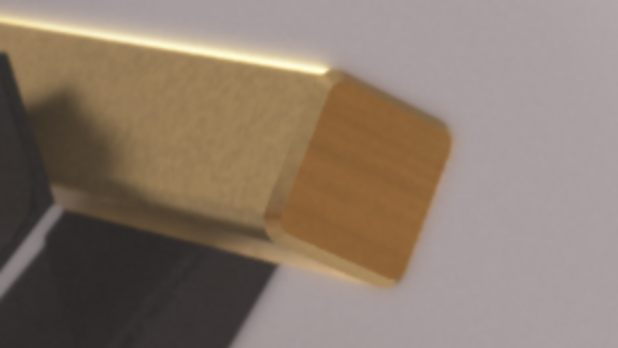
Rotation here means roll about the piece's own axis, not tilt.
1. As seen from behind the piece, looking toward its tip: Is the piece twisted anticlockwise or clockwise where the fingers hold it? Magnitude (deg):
Anticlockwise, 22°

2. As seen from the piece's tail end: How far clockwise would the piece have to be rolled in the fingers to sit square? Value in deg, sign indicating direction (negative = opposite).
22

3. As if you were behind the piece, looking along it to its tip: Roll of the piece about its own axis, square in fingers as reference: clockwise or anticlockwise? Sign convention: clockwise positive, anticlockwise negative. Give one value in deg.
-22
